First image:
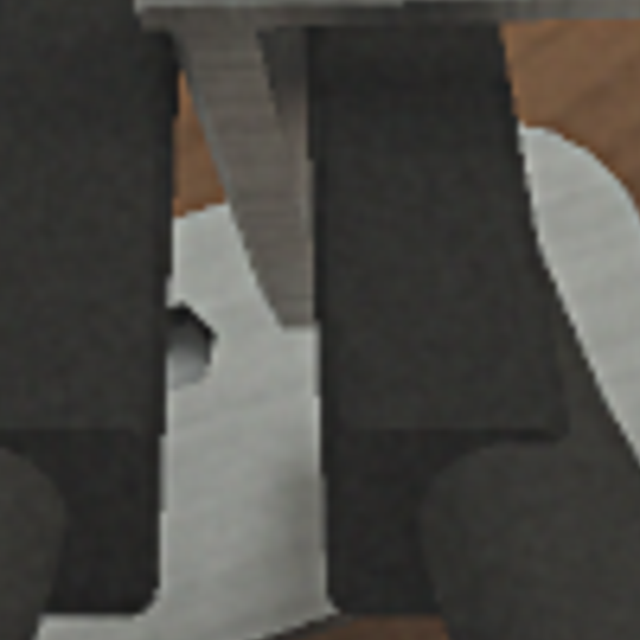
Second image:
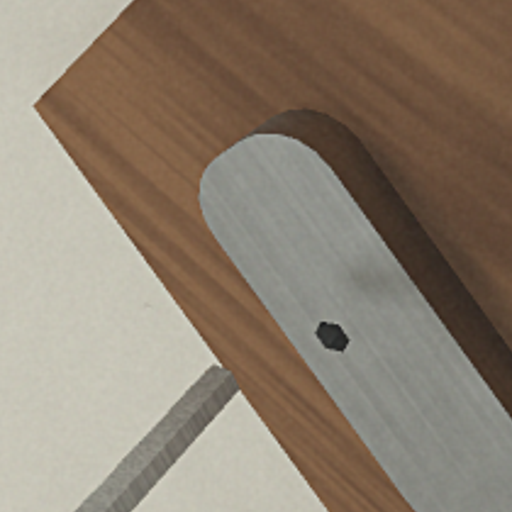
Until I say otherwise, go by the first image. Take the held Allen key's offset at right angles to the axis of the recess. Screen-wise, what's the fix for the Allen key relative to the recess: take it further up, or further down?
Take it further up on the screen.
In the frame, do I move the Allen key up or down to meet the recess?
up
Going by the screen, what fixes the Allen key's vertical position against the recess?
Bring it higher
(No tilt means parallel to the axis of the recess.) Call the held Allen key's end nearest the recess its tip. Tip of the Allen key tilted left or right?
Right
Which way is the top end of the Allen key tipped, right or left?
It's tipped left.
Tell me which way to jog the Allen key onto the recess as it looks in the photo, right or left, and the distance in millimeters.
Left, 9.5 millimeters
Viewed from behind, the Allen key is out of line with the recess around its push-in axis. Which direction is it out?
Clockwise
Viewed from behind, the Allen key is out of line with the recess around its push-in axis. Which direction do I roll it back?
Counterclockwise
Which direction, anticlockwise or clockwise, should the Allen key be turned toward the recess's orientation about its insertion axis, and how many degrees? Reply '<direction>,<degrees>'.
anticlockwise,16.4
